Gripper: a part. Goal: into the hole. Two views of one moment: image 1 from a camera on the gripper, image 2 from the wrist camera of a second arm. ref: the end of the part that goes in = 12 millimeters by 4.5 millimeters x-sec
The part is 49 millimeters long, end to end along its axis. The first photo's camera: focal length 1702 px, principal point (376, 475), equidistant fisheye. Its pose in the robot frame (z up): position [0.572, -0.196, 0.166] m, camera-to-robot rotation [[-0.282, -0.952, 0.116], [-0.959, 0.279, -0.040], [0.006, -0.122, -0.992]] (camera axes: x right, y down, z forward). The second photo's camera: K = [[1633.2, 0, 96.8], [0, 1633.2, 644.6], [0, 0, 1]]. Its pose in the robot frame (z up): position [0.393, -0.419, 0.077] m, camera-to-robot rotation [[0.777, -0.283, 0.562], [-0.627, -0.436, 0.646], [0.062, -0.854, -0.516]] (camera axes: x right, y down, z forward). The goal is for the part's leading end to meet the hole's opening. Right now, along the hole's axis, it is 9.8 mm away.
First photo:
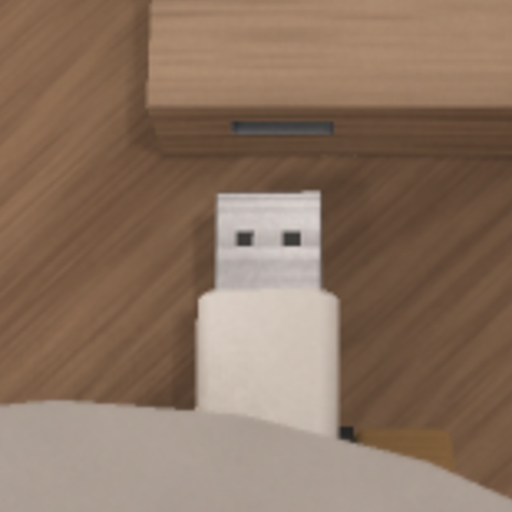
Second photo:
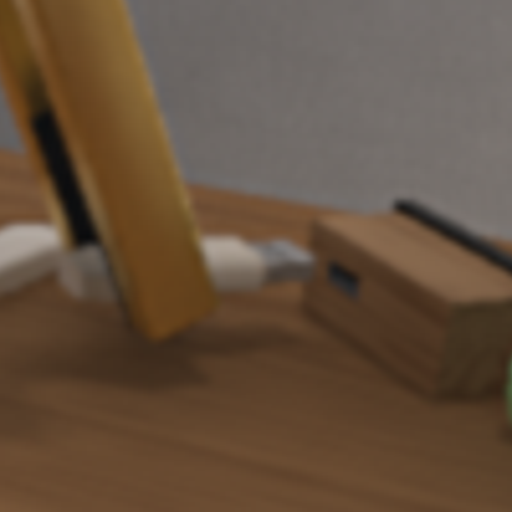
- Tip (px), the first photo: (270, 196)
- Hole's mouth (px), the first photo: (282, 128)
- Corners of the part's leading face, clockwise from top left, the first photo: (216, 191), (321, 190), (322, 201), (220, 202)
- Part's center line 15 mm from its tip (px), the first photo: (268, 322)
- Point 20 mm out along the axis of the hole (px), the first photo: (280, 289)
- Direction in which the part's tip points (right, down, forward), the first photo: [0.00, -0.99, 0.13]
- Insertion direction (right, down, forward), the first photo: [0.00, -0.99, 0.12]
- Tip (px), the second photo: (300, 260)
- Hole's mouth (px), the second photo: (343, 278)
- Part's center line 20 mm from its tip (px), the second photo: (210, 266)
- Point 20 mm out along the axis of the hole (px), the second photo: (255, 285)
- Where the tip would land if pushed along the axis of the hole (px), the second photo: (343, 257)
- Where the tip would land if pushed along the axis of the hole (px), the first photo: (271, 117)
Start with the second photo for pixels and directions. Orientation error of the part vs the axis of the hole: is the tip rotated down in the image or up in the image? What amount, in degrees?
0 degrees
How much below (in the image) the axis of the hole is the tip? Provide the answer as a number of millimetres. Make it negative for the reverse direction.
-4.2
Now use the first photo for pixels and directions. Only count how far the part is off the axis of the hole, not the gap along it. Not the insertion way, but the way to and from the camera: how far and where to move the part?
4.0 mm farther from the camera
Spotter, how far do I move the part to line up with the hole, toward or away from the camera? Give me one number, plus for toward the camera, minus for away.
-4.0 mm
